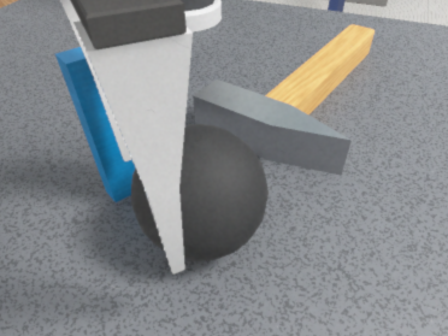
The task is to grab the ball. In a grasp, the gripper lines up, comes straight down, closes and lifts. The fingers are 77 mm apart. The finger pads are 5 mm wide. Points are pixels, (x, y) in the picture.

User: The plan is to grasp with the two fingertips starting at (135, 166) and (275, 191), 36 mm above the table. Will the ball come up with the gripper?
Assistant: Yes
